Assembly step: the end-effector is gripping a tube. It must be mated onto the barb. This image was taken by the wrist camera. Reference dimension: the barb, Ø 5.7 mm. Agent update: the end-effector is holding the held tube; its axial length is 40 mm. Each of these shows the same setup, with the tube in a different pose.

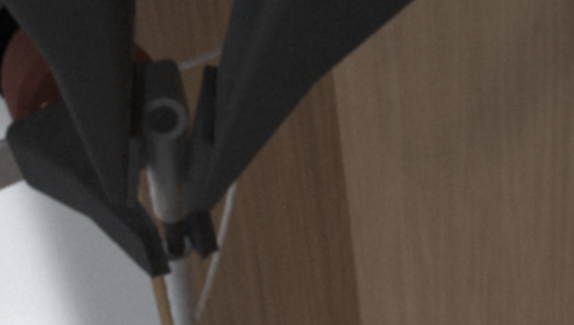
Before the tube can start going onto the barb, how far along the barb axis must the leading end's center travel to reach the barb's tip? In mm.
5.9 mm

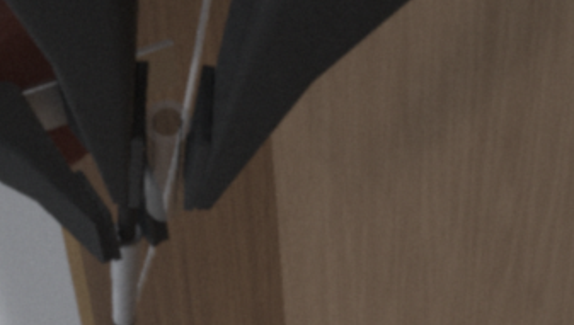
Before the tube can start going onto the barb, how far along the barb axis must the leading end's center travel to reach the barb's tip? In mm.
6.1 mm

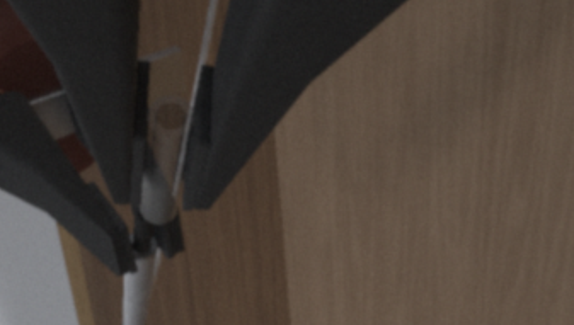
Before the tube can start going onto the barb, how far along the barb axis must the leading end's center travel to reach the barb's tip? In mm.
4.5 mm
